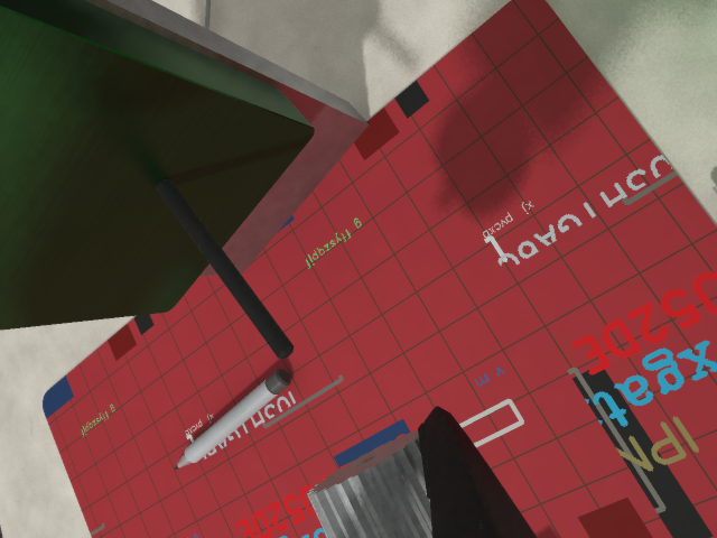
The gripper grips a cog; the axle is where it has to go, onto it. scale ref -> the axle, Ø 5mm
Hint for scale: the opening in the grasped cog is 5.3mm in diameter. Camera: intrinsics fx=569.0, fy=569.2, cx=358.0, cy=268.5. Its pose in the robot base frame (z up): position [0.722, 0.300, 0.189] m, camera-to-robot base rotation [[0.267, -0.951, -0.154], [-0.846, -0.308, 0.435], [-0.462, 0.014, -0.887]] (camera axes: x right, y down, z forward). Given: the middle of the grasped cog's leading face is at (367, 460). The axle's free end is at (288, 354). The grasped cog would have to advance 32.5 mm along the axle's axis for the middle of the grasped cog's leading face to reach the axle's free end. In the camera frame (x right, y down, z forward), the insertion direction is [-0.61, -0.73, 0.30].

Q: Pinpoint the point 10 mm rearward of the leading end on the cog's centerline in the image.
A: (386, 499)

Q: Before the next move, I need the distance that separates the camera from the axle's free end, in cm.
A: 14.9 cm

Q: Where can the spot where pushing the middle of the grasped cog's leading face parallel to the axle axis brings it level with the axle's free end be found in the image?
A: (290, 355)

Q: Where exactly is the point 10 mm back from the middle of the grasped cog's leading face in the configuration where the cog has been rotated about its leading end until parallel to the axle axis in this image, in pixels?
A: (393, 495)

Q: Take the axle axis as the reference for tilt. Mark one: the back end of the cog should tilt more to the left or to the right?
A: right

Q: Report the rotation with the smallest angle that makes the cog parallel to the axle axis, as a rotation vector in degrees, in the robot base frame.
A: [-2, 1, 13]

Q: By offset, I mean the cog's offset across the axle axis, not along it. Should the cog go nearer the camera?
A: Yes

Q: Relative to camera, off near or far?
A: Far

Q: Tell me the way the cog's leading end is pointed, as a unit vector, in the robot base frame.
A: [0.67, 0.74, 0.03]

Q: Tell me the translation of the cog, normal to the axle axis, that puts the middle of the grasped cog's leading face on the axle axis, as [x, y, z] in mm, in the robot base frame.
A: [0.5, -0.3, 1.7]

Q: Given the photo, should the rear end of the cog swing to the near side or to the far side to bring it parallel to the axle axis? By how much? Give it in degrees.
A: Near side, 9 deg

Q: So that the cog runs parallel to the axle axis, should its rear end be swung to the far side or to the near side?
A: Near side

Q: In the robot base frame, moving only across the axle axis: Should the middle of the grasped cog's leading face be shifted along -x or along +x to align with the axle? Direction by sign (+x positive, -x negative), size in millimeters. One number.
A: 1
